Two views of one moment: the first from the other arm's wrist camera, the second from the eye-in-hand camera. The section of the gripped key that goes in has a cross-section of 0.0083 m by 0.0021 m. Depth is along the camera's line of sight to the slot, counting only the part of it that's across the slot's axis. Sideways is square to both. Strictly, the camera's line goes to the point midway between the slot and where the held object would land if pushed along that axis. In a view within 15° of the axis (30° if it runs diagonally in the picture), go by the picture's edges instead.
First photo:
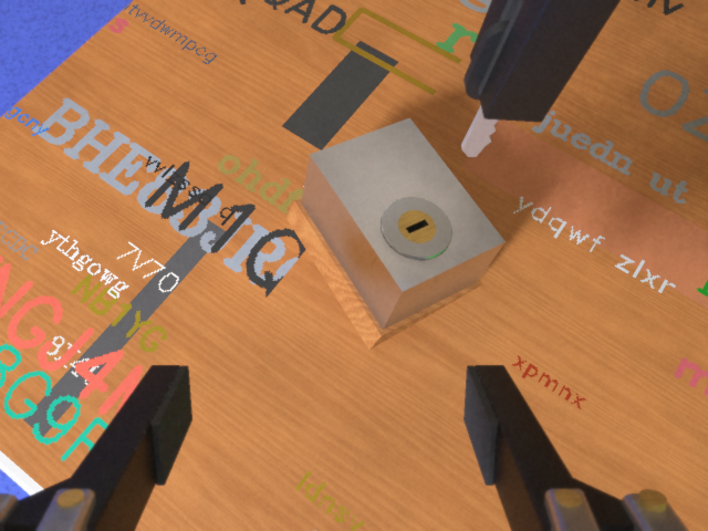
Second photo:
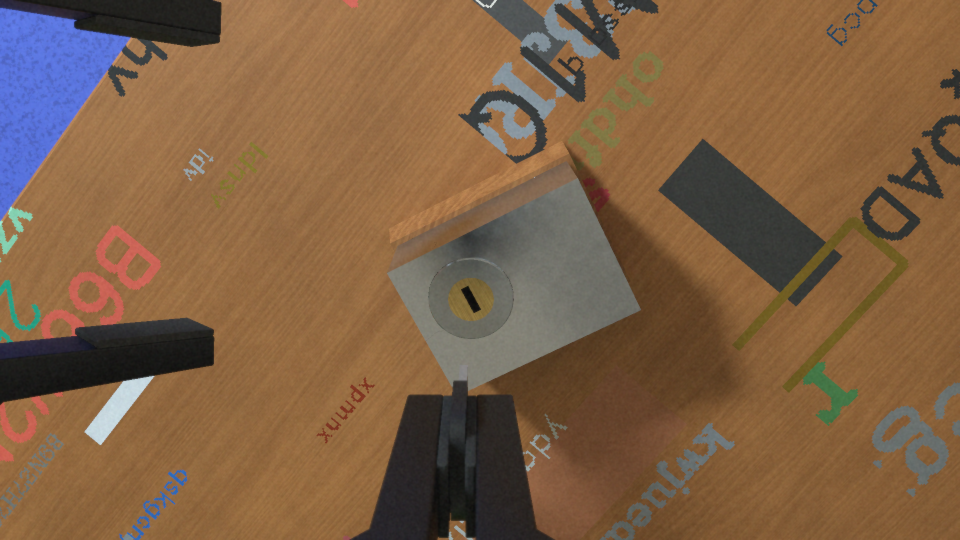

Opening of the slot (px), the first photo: (417, 226)
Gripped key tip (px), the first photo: (471, 154)
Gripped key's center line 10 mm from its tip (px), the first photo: (482, 133)
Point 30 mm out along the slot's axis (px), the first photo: (440, 176)
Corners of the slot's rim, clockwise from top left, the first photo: (405, 228), (424, 219), (428, 224), (409, 233)
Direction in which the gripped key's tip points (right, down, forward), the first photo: [-0.17, 0.49, 0.86]
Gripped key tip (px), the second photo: (464, 374)
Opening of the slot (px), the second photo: (470, 299)
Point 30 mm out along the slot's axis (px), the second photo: (469, 335)
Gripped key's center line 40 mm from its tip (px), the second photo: (459, 454)
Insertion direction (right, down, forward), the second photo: [0.00, -0.29, 0.96]
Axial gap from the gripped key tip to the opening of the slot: 43.6 mm
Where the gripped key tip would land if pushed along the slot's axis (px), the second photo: (467, 316)
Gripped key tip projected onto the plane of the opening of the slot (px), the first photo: (432, 229)
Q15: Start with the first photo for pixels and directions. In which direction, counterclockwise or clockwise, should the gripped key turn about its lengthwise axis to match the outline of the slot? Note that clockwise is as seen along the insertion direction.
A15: Counterclockwise
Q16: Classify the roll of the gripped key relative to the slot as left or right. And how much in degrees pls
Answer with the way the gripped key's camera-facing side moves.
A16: Left, 27.1 deg
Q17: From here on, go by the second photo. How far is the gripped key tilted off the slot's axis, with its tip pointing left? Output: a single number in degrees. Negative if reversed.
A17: -0.3
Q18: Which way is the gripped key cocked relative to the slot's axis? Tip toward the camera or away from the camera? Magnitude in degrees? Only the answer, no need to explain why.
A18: Toward, 0.4 deg
